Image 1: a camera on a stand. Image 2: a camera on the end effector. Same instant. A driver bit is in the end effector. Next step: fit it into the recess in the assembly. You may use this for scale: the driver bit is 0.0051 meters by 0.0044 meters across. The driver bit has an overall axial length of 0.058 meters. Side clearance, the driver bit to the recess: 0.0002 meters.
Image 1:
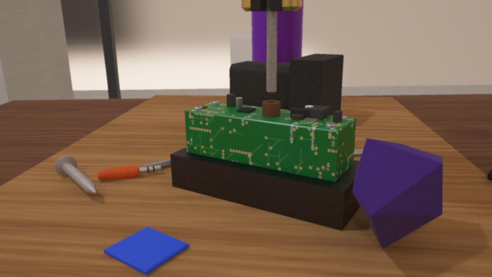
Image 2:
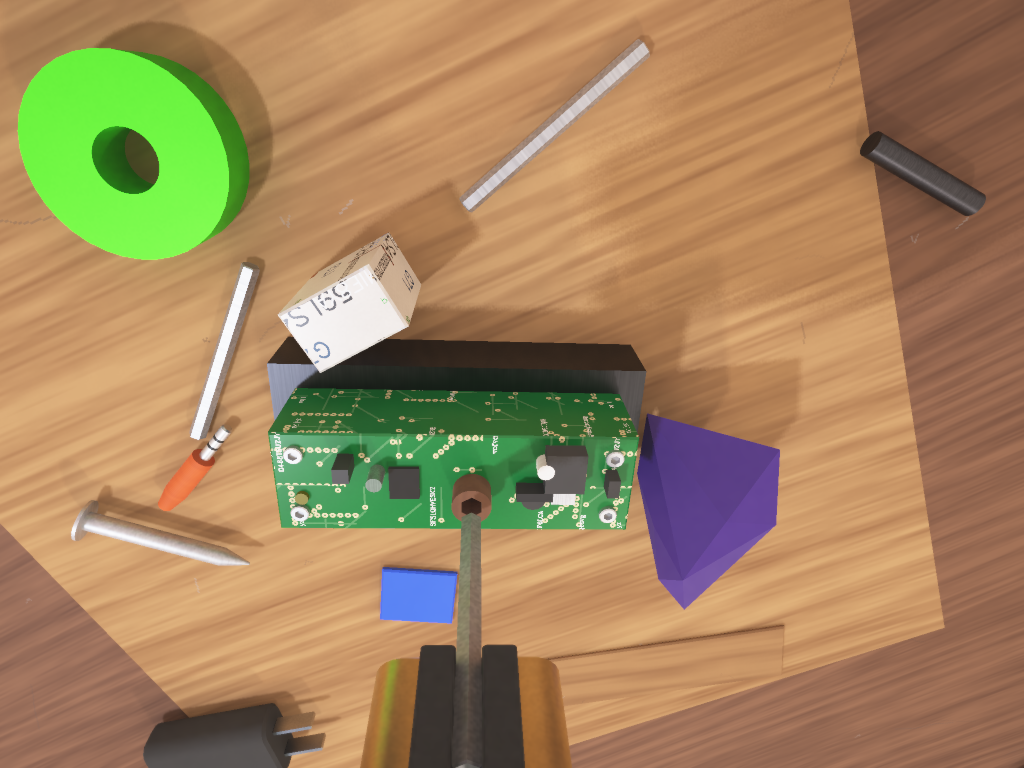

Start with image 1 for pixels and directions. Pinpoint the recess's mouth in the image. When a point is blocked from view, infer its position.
[271, 101]
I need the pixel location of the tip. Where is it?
[271, 91]
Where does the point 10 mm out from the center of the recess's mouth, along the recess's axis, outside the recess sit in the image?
[271, 82]
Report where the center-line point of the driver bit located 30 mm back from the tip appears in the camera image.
[271, 30]
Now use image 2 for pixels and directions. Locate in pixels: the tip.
[471, 520]
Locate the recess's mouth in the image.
[471, 507]
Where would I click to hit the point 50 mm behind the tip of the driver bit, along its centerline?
[467, 719]
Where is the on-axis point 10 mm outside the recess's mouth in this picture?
[470, 534]
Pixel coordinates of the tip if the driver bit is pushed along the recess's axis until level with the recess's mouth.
[471, 507]
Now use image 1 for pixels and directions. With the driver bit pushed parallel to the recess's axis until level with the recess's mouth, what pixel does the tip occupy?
[271, 101]
